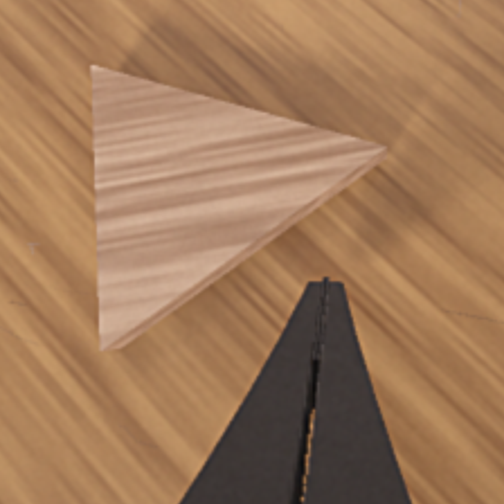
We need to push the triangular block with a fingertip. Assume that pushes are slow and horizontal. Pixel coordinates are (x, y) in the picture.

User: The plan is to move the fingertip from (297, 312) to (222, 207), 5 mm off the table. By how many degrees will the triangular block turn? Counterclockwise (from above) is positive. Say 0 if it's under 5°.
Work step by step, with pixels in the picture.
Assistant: In the picture, it goes mostly up.
The center of mass is at (201, 185).
The push's line passes through the center of mass.
Pushing up, through the center of mass, slides it with almost no turn.
Answer: 0
